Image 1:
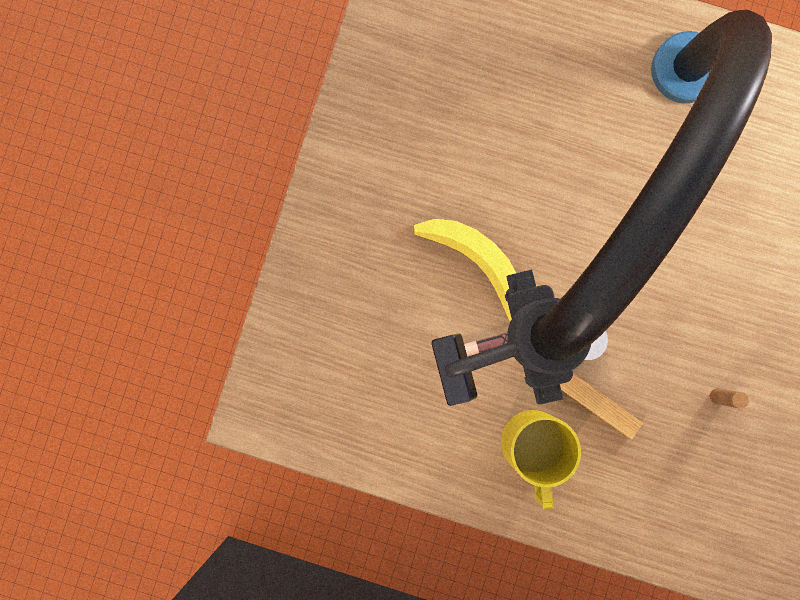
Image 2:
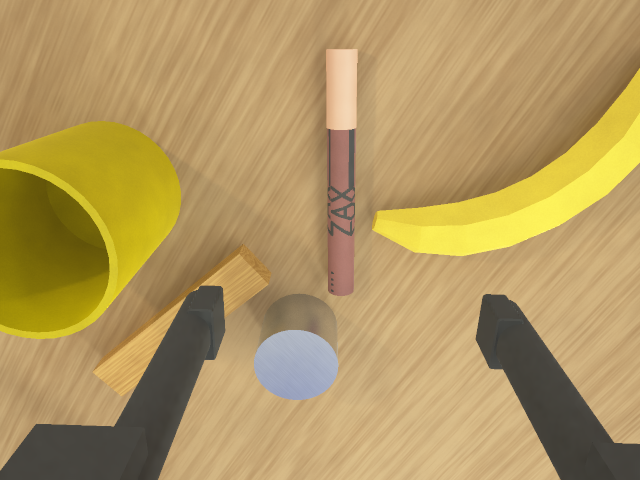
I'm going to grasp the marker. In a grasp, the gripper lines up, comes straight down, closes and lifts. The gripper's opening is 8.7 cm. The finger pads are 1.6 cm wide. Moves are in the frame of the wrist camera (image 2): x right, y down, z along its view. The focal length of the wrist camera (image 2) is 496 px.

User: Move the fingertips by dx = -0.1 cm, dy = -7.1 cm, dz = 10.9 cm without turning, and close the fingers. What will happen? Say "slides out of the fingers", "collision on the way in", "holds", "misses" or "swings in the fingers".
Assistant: holds
